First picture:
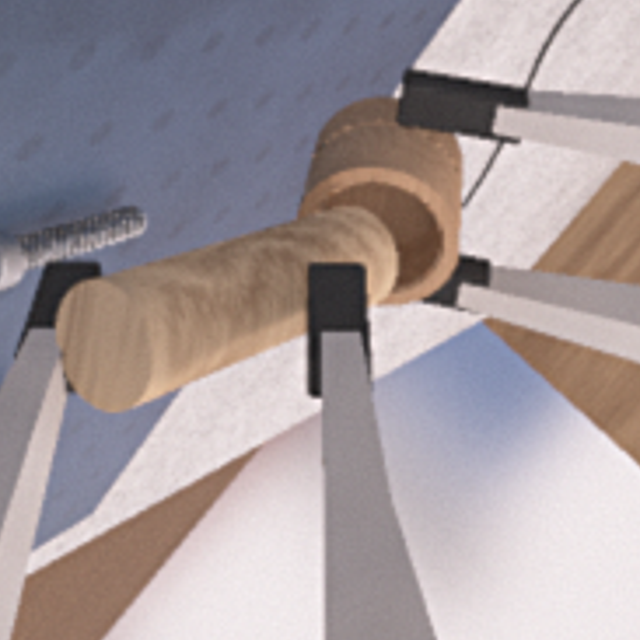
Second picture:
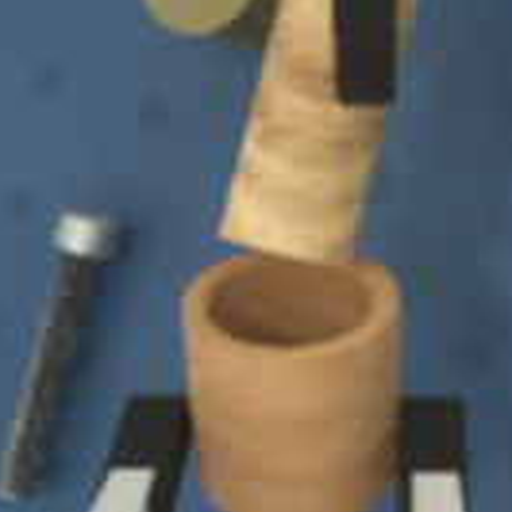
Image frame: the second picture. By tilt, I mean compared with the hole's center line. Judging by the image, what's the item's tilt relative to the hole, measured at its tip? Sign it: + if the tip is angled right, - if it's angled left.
-17°
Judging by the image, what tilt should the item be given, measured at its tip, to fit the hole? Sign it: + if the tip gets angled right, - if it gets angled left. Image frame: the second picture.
17°
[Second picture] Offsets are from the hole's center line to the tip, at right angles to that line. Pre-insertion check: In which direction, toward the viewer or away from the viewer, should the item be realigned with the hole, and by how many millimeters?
Toward the viewer, 3 mm
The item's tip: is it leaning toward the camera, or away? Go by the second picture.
toward
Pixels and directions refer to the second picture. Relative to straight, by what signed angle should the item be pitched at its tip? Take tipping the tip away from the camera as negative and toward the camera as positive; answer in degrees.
-29°
